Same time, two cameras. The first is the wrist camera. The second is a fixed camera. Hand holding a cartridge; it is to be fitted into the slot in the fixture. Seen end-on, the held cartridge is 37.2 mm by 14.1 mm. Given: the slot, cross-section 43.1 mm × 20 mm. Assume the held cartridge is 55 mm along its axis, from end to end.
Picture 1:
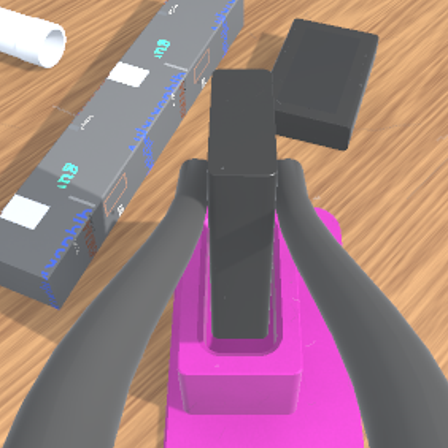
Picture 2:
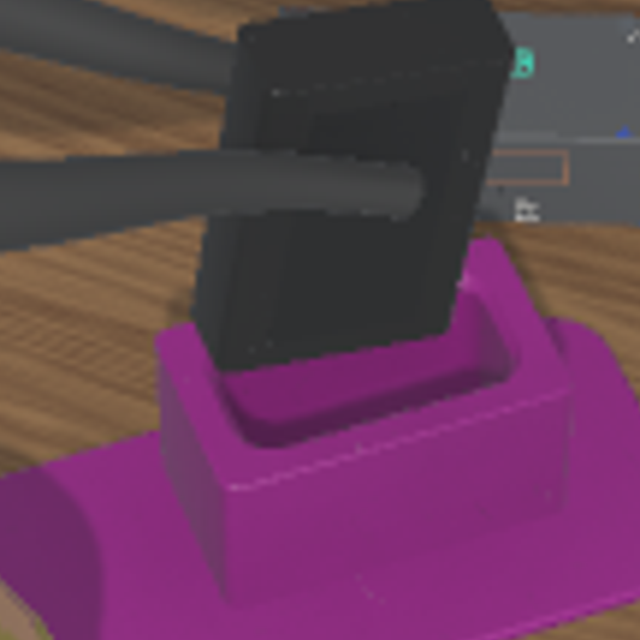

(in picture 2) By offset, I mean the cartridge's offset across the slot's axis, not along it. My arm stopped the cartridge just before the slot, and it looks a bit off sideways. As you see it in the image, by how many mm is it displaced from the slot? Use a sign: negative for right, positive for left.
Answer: +6 mm
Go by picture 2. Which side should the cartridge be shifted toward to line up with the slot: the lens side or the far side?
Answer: the far side
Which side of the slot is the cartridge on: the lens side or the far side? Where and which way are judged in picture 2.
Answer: the lens side
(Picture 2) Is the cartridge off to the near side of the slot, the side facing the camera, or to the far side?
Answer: near
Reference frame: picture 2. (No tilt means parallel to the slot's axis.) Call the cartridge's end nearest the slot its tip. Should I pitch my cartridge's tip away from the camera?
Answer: Yes.
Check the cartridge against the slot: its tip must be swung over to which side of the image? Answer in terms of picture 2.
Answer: Right
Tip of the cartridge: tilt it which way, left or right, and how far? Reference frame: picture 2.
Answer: 9° to the right
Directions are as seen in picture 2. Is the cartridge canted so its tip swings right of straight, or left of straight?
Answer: Left
